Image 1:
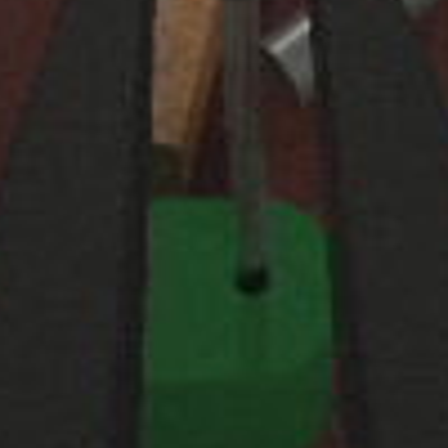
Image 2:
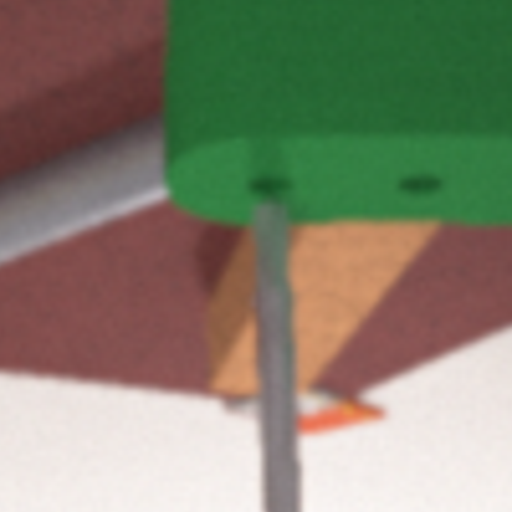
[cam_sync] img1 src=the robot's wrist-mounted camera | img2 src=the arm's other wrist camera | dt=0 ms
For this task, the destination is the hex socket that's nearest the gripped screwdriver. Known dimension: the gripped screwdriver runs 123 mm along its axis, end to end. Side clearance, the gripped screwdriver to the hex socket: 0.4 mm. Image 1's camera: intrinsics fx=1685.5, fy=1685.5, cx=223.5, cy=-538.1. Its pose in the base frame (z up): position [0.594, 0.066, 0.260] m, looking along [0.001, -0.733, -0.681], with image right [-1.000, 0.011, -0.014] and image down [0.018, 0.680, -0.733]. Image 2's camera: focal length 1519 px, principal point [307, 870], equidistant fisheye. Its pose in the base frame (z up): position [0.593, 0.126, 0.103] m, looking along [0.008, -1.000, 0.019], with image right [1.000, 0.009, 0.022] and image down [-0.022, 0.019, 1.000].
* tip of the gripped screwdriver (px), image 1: [251, 255]
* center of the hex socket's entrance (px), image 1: [251, 277]
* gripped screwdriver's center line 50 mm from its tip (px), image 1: [241, 66]
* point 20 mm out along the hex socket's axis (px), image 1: [251, 211]
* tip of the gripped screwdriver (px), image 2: [270, 208]
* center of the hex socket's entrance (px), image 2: [270, 187]
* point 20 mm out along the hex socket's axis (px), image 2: [273, 365]
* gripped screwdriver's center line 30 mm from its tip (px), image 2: [281, 479]
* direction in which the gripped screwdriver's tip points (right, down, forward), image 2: [-0.04, -1.00, -0.02]
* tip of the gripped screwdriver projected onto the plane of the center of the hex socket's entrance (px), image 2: [270, 195]
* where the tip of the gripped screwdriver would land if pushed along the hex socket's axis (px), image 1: [251, 260]
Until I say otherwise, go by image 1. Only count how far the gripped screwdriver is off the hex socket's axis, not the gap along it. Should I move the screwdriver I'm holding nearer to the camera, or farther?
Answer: I should move it nearer.
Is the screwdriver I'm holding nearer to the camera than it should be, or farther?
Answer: It's farther than it should be.
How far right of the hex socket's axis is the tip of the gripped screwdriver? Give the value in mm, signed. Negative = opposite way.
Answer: 0
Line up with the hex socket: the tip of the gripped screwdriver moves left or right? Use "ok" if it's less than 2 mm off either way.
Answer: ok
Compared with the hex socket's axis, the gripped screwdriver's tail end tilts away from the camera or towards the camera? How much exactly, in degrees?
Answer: away, 0.1°
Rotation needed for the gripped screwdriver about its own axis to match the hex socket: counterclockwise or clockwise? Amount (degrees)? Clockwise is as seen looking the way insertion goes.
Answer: Can't tell exactly from this view: somewhere between 29.0° clockwise and 4.0° counterclockwise. I'd look again from closer, or from another side.
